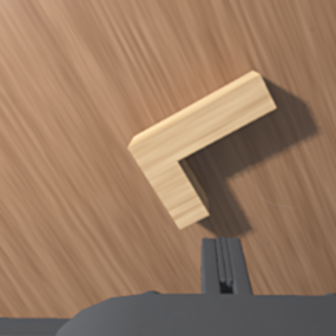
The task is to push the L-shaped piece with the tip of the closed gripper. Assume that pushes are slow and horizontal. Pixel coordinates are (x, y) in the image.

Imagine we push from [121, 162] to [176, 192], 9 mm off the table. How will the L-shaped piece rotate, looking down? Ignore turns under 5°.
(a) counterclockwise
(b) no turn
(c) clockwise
a

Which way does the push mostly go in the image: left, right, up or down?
right
